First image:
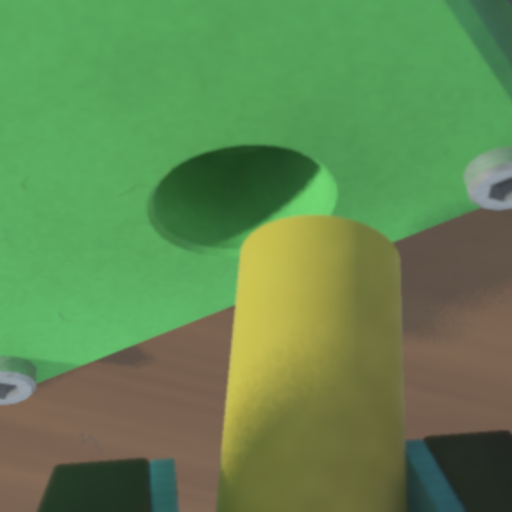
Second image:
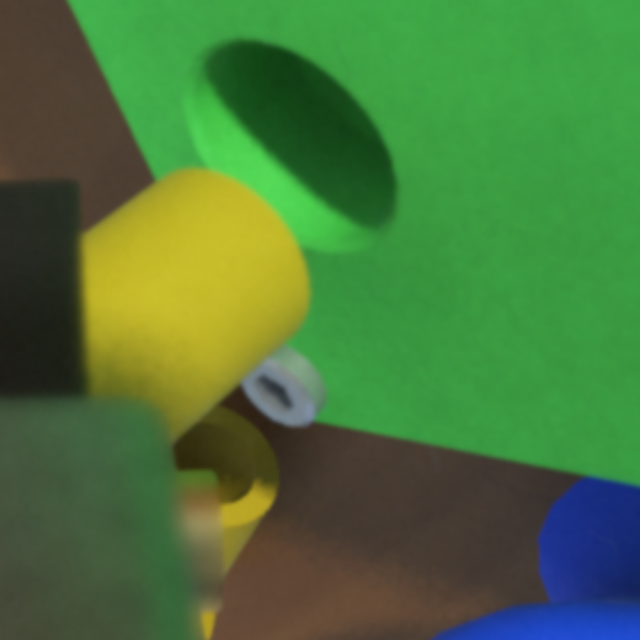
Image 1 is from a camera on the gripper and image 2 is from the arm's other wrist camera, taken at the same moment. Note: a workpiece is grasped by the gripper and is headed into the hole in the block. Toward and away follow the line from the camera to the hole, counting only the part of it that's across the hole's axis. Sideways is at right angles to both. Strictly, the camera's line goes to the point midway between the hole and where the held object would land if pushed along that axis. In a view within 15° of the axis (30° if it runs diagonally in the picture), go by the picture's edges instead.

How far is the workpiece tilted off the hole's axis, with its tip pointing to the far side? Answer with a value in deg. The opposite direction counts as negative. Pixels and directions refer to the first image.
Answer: 1

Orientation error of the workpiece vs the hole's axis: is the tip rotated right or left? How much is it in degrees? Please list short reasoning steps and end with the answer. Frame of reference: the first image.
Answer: Tip at (319, 261)
20 mm back along its center line: (311, 507)
If it were straight, that would be at (360, 507)
The difference has a component of 49.1 px left
At about 14.08 px/mm, that's 49.1 / 14.08 = 3.5 mm
Its rear end leans asin(3.5 / 20) = 10° that way, so its tip points right
Final answer: right, 10 degrees

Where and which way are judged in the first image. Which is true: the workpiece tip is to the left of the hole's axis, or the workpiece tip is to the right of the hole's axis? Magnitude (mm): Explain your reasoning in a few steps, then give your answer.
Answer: Tip at (319, 261), hole at (242, 204)
Gap along the axis ≈ 6.0 mm
Pushed straight in, it lands at (309, 201)
Its miss has a component of 67.0 px right
Scale that way ≈ 11.33 px/mm
Offset = 67.0 / 11.33 = 5.9 mm
Final answer: right, 5.9 mm

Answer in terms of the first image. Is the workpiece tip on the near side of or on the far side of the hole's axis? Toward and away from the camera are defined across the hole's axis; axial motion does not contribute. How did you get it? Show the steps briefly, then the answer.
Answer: The first image: tip at (319, 261), hole at (242, 204)
The second image: tip at (222, 260), hole at (286, 148)
Let g be the gap along the axis, d the offset away from the first image's camera, and s the offset to the right in the first image
s ≈ 5.9 mm
In the first image it looks 5.4 mm out along the axis: 0.82 g + 0.57 d - 0.02 s = 5.4
In the second image it looks 2.4 mm across the axis (down is positive): -0.83 d + 0.55 s = 2.4
Solving: g = 6.0 mm, d = 1.0 mm
Final answer: far side
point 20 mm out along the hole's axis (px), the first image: (267, 428)
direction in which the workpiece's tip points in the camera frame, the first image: [0.08, -0.69, 0.72]
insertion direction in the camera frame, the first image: [-0.10, -0.69, 0.72]
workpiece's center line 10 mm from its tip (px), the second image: (128, 335)
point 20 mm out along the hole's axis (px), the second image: (89, 337)
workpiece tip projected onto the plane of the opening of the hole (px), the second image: (275, 207)
